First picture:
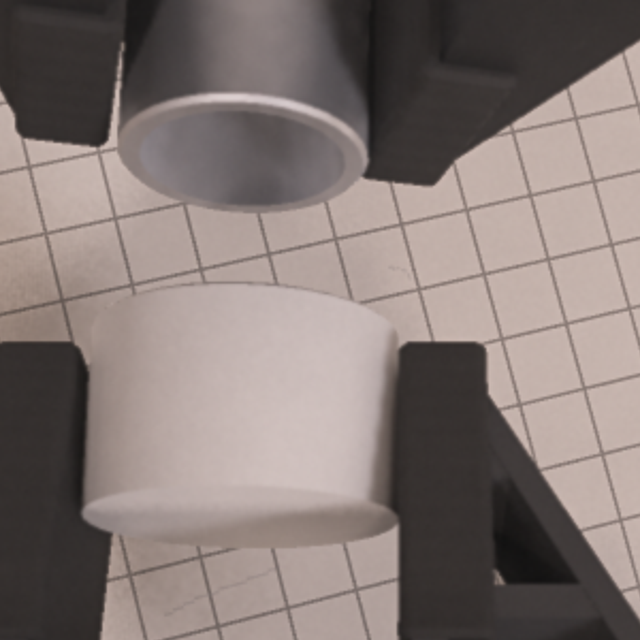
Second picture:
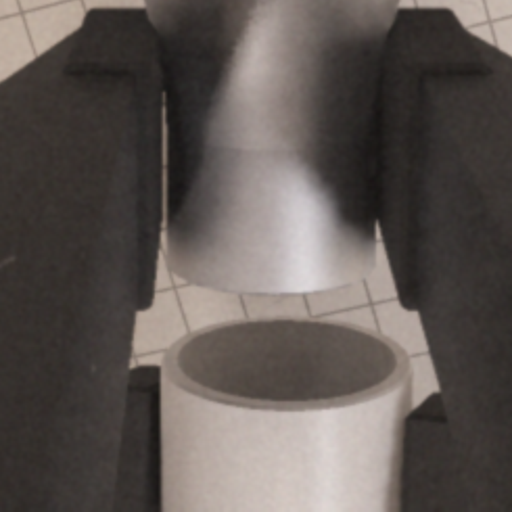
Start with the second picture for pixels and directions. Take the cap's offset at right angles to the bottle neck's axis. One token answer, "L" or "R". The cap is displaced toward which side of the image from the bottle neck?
R
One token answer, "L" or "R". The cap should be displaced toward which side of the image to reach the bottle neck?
L
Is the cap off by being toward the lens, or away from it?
Away from the lens, 7.4 mm.
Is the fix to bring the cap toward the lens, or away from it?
Toward the lens, 7.4 mm.
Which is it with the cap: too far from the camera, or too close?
Too far from the camera, 7.4 mm.
